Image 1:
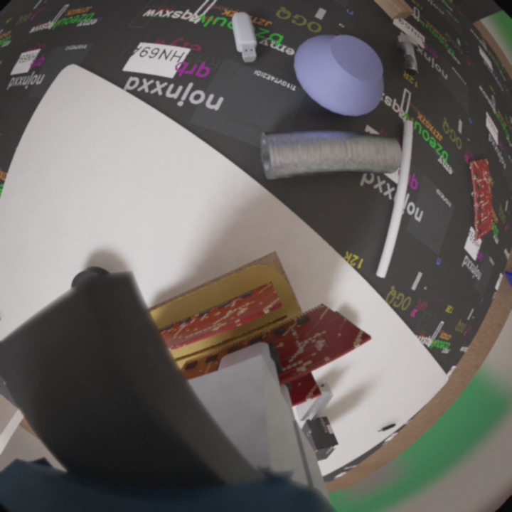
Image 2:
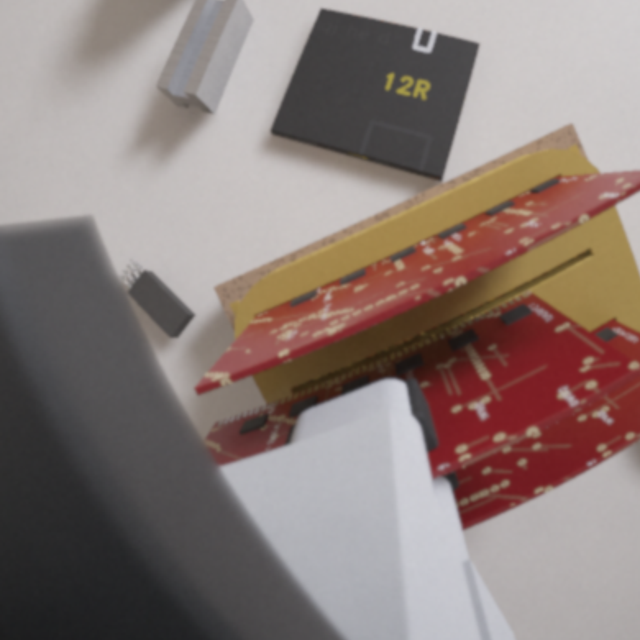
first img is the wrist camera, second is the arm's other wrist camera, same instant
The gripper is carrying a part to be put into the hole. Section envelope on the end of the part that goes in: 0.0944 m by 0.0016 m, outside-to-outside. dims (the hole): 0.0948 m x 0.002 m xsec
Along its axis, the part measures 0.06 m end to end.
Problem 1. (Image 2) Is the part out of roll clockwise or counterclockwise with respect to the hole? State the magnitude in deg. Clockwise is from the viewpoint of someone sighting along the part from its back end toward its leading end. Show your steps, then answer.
Across its leading end, its midline runs from (224, 421) to (521, 296)
Matched to the hole, that would run from (224, 421) to (521, 296)
So it's rolled about 0°
=> 0°

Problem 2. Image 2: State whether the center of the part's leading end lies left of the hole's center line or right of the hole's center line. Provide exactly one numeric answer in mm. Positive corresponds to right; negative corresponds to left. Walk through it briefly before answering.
Leading end at (368, 367), hole at (446, 326)
Gap along the axis ≈ 7.3 mm
Pushed straight in, it lands at (368, 358)
Its miss has a component of 84.1 px left
Scale that way ≈ 3.6 px/mm
Offset = 84.1 / 3.6 = 23.4 mm
=> -23.4

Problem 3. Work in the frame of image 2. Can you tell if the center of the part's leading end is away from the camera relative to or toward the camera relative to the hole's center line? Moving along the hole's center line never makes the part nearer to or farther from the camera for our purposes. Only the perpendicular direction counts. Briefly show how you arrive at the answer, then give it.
Image 2: leading end at (368, 367), hole at (446, 326)
Image 1: leading end at (252, 336), hole at (219, 344)
Let g be the gap along the axis, d the offset away from image 2's camera, and s the offset to the right in image 2
s ≈ -23.3 mm
In image 2 it looks -1.2 mm out along the axis: 0.31 g + 0.92 d + 0.25 s = -1.2
In image 1 it looks -11.4 mm out along the axis: 0.43 g - 0.72 d + 0.54 s = -11.4
Solving: g = 7.1 mm, d = 2.6 mm
=> away

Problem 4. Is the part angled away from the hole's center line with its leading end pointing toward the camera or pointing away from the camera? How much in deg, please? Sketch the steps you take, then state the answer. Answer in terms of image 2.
If it were straight, the part would be seen about 20° from end-on
It's seen about 21° from end-on
Its back end leans 21 - 20 = 1° away from the camera, so its leading end points toward the camera
=> 1° toward
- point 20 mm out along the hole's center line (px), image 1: (214, 357)
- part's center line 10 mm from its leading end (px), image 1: (252, 342)
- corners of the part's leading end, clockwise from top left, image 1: (189, 359), (318, 304), (319, 307), (190, 361)
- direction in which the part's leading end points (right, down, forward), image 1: [0.00, 0.00, 1.00]
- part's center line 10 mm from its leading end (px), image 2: (368, 381)
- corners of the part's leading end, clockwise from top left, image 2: (222, 419), (520, 294), (523, 299), (225, 424)
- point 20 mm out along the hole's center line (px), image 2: (459, 347)
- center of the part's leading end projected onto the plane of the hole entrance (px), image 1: (252, 332)

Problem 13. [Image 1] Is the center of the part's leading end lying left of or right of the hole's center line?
right

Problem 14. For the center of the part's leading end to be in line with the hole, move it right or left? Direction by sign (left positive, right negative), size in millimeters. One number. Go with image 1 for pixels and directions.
+19.3
